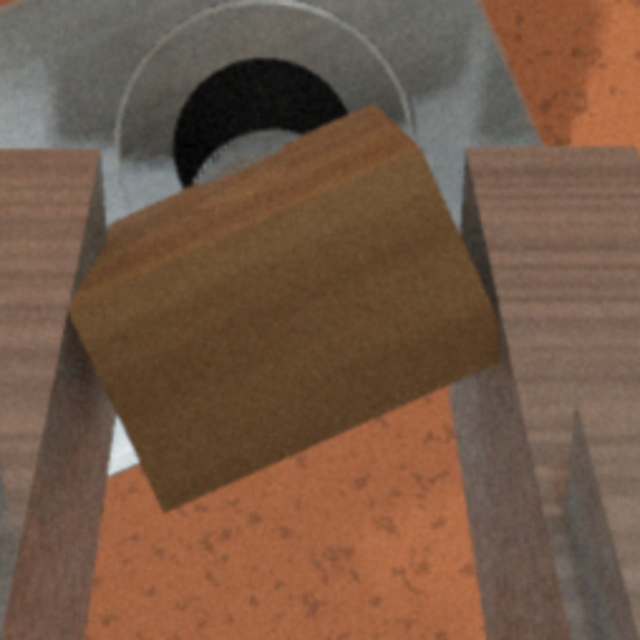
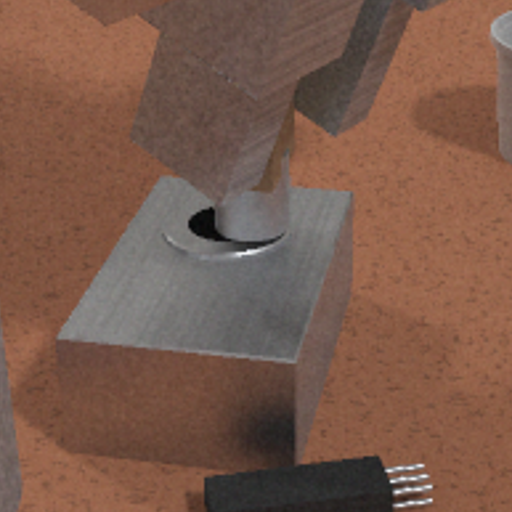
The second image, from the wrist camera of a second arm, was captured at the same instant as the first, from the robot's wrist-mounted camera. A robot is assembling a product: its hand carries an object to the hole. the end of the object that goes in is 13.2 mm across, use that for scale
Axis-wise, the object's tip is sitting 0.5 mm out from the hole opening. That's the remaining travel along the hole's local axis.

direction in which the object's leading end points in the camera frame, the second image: [0.03, 0.92, 0.40]
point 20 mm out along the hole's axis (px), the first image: [260, 202]
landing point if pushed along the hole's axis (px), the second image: [253, 229]
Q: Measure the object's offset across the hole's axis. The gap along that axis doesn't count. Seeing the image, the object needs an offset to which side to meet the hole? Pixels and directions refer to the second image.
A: The left
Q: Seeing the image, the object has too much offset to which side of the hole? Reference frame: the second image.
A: The right
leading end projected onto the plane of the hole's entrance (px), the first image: [273, 214]
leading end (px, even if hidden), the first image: [273, 215]
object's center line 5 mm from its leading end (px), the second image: [252, 199]
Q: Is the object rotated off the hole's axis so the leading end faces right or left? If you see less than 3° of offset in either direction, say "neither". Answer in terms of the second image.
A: neither
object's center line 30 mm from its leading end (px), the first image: [286, 303]
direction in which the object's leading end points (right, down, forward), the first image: [-0.02, -0.07, 1.00]
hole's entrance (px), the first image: [264, 148]
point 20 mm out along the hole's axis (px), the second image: [224, 116]
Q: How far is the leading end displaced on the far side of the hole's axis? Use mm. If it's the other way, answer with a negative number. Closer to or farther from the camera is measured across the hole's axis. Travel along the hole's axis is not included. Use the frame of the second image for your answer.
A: -2.5
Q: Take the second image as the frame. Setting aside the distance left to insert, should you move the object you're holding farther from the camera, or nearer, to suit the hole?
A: Farther
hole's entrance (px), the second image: [227, 223]
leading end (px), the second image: [253, 226]
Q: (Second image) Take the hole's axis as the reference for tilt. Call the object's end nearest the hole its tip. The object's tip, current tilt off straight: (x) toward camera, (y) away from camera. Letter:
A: x
